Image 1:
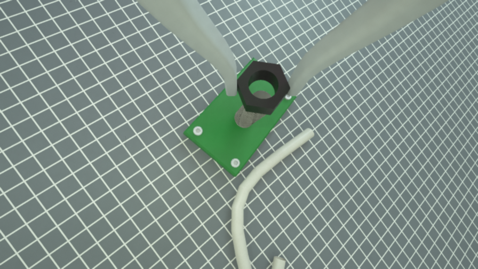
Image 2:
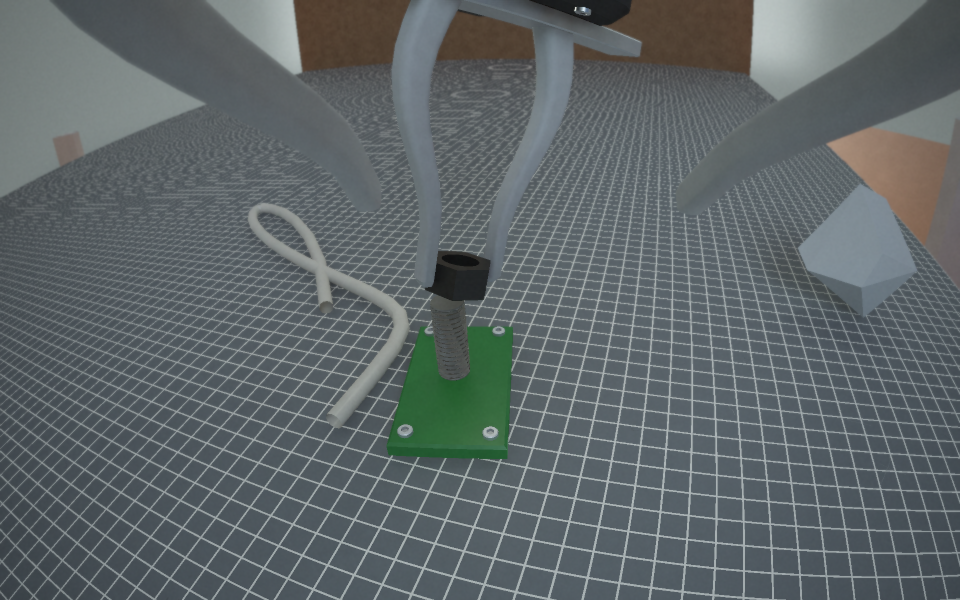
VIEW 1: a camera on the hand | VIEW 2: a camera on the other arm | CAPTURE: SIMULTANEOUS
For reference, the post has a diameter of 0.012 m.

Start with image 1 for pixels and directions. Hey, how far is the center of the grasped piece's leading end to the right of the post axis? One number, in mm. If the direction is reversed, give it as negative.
-2.5
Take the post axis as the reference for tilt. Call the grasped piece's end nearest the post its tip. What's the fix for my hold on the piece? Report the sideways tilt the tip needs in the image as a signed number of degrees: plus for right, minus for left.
-16°
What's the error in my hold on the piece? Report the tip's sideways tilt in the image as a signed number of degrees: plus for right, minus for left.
16°
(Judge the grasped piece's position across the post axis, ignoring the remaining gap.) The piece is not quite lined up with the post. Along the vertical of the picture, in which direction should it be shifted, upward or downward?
Downward
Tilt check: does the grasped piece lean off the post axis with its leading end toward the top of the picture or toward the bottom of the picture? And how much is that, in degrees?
up, 2°
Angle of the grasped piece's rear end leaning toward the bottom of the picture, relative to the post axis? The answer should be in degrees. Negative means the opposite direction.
2
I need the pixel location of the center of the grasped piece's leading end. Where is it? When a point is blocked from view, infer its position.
(261, 93)
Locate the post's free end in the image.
(262, 101)
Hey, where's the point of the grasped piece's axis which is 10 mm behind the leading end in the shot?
(263, 84)
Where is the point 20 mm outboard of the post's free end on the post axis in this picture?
(282, 84)
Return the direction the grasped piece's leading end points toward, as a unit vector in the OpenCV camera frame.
[0.00, 0.16, 0.99]
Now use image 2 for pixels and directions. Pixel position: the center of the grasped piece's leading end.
(456, 289)
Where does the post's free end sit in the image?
(447, 301)
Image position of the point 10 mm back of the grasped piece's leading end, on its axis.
(460, 260)
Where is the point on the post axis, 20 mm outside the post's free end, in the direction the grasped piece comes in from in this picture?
(441, 247)
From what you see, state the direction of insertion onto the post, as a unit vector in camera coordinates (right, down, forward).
[0.05, 0.85, 0.53]
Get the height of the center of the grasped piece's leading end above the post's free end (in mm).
4.5 mm
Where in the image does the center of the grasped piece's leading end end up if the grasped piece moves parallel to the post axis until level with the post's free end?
(457, 301)
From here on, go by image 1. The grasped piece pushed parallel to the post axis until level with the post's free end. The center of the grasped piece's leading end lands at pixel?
(257, 96)
